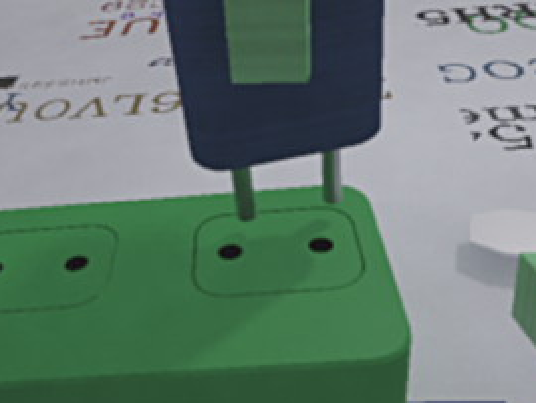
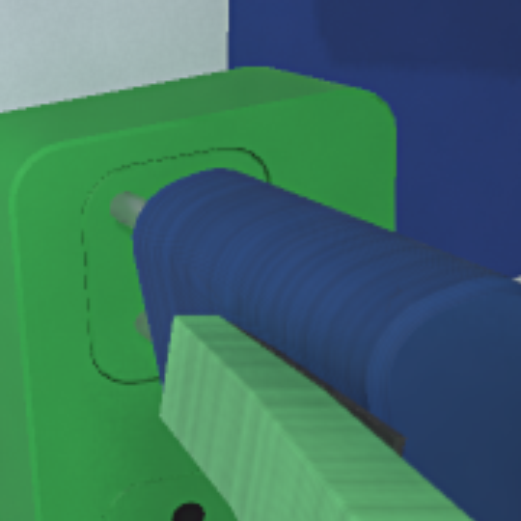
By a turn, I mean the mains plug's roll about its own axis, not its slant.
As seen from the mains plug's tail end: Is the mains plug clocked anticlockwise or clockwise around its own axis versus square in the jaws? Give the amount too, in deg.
19° anticlockwise
